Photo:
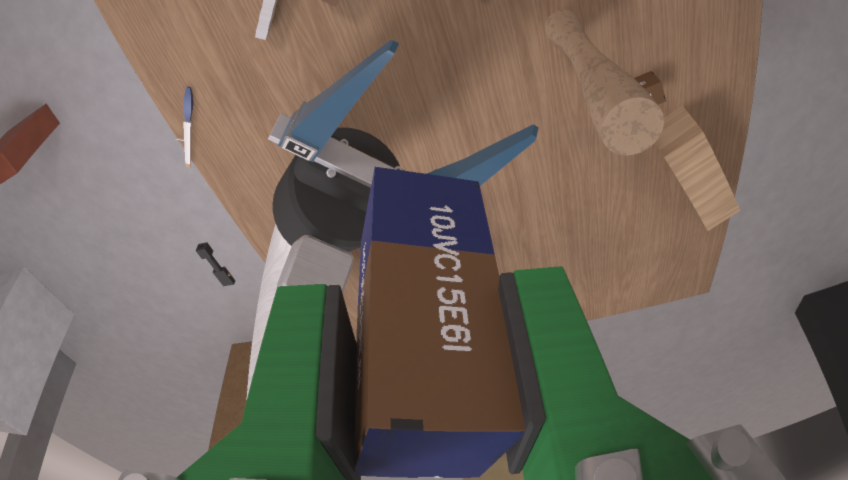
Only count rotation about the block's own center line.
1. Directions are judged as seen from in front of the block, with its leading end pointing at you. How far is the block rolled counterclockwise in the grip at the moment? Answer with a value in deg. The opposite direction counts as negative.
15
